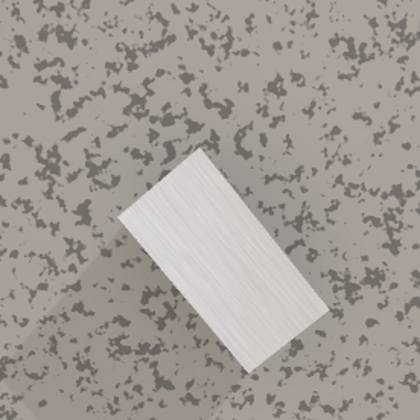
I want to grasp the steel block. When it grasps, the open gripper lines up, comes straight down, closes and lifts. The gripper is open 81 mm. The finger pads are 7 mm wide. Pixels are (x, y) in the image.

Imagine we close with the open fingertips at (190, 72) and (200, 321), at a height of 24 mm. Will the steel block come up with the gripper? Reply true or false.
false
